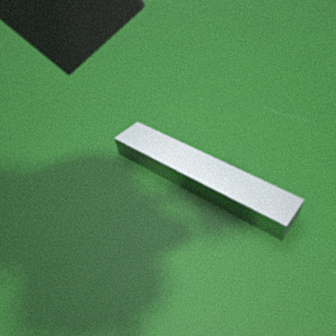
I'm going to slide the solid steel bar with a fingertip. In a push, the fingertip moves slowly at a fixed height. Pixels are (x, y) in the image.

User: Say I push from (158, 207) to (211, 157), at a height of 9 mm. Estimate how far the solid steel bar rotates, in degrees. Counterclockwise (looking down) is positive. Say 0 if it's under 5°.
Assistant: -30
